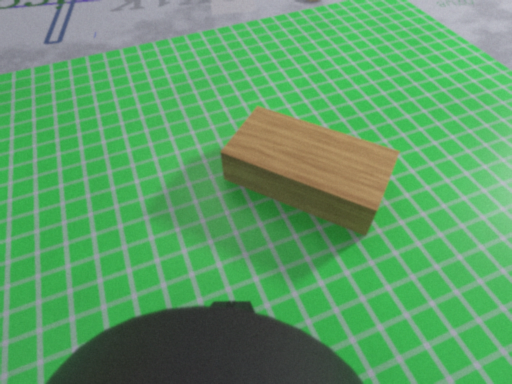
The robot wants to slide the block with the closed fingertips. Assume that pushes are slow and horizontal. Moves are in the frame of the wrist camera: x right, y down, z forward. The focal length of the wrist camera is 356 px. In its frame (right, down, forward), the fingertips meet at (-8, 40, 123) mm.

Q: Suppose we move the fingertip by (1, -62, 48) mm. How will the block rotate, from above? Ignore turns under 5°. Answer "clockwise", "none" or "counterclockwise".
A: clockwise
